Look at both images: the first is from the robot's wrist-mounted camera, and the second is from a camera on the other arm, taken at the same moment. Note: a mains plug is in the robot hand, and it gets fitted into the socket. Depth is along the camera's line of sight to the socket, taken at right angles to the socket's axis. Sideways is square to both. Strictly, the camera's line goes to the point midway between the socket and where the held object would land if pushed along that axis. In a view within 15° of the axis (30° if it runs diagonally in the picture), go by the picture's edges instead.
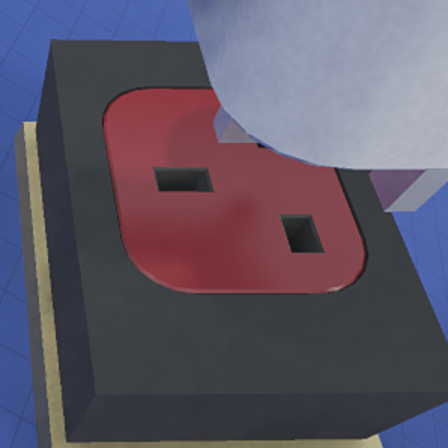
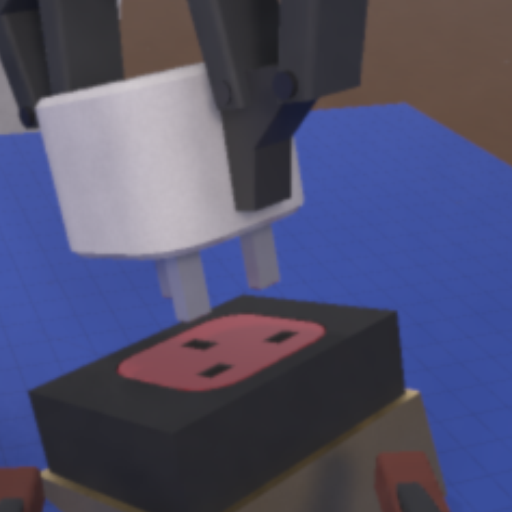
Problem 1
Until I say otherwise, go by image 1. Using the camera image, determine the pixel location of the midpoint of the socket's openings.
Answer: [227, 179]
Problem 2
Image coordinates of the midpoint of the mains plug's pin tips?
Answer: [295, 134]
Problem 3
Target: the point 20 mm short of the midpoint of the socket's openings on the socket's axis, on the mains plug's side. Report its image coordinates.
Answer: [293, 73]
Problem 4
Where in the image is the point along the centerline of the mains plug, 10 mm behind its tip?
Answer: [338, 71]
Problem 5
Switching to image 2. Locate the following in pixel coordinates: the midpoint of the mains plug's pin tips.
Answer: [201, 298]
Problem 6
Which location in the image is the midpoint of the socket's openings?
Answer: [220, 348]
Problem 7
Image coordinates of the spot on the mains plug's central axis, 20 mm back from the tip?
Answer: [183, 210]
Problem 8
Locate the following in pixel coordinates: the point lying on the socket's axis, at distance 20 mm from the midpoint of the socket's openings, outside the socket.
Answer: [205, 266]
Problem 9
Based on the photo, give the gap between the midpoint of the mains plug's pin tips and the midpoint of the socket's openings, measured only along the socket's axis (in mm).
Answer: 14.1
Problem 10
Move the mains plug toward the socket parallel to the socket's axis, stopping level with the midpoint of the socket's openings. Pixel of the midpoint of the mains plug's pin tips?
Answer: [212, 356]
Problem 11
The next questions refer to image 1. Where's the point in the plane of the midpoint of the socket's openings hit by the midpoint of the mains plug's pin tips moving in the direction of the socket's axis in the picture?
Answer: [247, 203]
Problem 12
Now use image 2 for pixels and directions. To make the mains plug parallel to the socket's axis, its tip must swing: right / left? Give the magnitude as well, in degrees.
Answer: 1° left
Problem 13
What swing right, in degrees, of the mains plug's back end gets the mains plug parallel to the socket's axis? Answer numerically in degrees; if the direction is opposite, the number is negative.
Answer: 1
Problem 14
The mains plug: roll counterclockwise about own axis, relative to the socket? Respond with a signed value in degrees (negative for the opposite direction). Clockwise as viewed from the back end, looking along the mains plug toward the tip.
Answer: 0
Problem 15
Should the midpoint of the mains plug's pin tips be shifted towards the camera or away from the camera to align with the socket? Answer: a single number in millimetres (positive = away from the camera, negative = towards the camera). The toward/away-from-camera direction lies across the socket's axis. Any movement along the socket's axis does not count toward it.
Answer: 4.9
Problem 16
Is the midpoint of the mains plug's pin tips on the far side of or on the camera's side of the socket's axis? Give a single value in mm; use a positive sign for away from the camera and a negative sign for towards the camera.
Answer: -4.9
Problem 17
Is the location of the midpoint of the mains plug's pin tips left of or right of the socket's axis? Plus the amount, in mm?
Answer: 2.3 mm left
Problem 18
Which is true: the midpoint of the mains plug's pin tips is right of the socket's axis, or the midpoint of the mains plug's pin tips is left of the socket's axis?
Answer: Left
